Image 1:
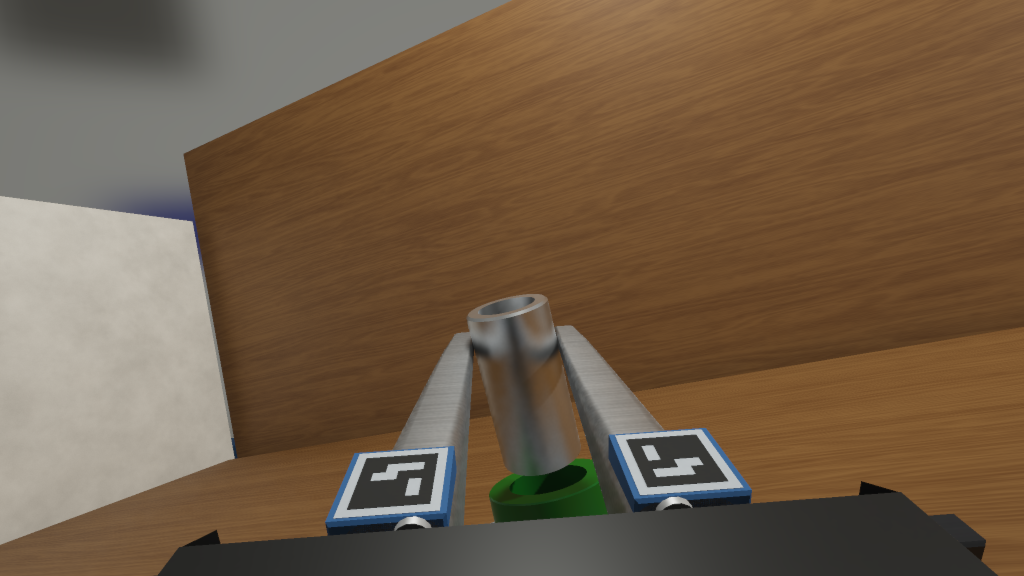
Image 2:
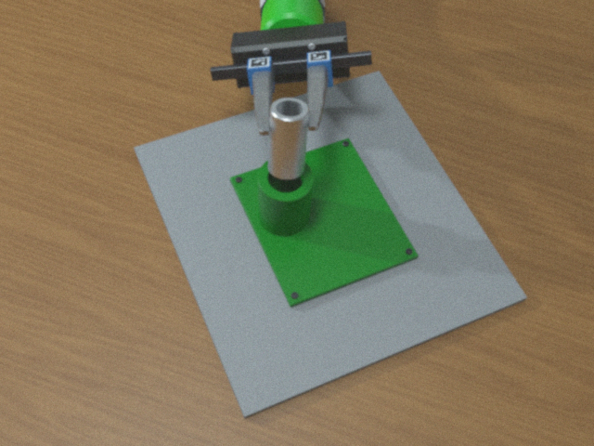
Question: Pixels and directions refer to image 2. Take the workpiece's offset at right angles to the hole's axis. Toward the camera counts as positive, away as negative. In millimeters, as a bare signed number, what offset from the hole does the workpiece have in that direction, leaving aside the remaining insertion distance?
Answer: -2.1

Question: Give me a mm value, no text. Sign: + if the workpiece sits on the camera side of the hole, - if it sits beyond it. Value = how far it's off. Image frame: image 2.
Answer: -2.1

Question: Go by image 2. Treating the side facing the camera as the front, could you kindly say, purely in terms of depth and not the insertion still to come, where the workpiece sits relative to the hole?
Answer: Behind it

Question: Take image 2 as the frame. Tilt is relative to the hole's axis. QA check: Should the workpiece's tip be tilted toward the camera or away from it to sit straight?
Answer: The tip should be tilted 15° away from the camera.

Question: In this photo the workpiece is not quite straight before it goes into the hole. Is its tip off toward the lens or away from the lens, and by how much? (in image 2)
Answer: Toward the lens, 15°
